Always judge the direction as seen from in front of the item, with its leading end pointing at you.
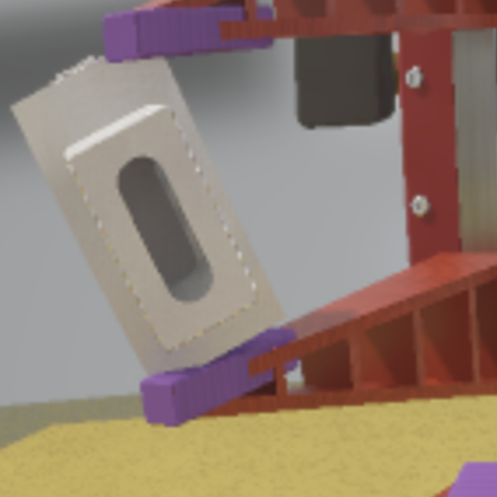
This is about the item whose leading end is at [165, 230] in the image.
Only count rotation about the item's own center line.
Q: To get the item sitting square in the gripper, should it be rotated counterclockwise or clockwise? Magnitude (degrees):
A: Clockwise, 20 degrees

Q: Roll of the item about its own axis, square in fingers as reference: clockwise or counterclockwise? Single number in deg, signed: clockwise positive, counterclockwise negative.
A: -20
